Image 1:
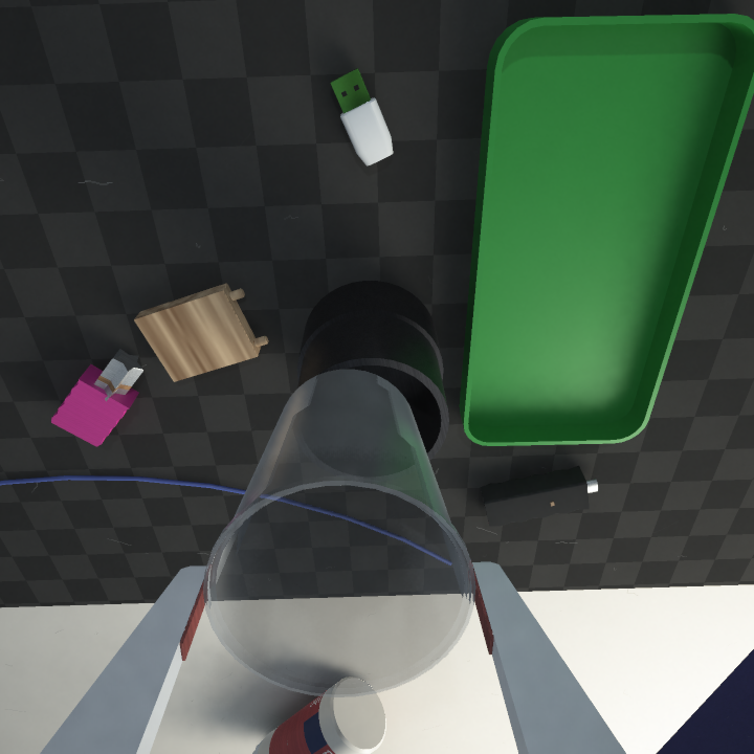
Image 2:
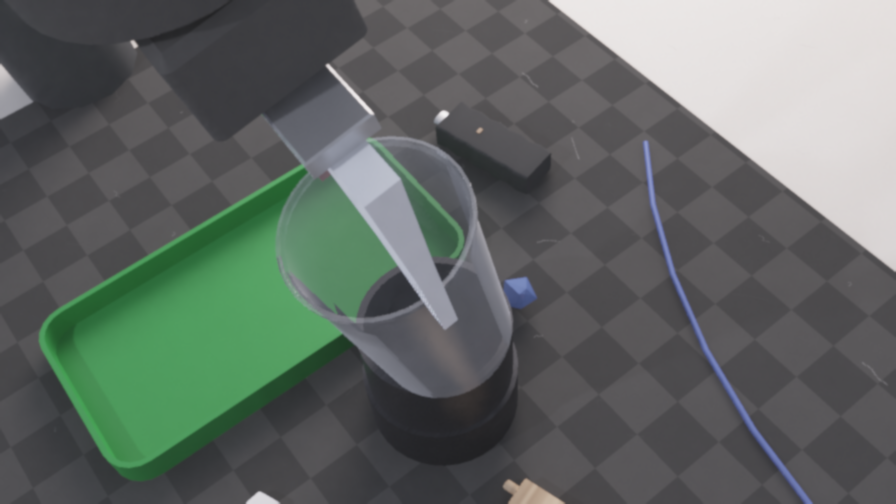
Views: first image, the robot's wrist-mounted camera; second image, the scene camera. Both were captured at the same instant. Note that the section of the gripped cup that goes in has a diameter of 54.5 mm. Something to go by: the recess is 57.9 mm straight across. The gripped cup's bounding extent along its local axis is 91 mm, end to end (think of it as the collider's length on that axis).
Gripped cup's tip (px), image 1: (347, 432)
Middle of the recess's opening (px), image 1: (370, 424)
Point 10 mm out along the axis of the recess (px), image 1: (371, 440)
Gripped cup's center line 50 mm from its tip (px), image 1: (344, 503)
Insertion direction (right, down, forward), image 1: [-0.01, -0.55, 0.84]
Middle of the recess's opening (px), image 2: (433, 322)
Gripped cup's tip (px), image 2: (444, 332)
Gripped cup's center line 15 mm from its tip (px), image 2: (434, 317)
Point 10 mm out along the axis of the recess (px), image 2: (431, 310)
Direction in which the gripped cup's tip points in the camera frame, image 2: [0.24, 0.44, 0.86]
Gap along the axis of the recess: 6 mm
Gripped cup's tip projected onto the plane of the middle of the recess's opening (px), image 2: (445, 339)
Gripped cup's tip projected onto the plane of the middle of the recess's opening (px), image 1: (348, 423)
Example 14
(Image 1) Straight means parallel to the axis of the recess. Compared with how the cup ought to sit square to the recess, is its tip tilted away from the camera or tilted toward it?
Away from the camera
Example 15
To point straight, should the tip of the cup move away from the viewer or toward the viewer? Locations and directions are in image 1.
toward
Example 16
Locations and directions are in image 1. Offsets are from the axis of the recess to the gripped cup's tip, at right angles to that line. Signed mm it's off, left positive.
9 mm
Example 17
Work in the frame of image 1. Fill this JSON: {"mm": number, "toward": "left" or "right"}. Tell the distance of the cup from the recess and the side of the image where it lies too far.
{"mm": 9, "toward": "left"}
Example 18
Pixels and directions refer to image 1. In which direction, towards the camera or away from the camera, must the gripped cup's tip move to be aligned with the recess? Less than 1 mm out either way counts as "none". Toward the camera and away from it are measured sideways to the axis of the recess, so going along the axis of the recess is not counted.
none
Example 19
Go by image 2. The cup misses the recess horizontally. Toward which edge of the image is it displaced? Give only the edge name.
right
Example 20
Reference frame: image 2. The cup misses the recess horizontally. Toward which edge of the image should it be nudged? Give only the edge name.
left
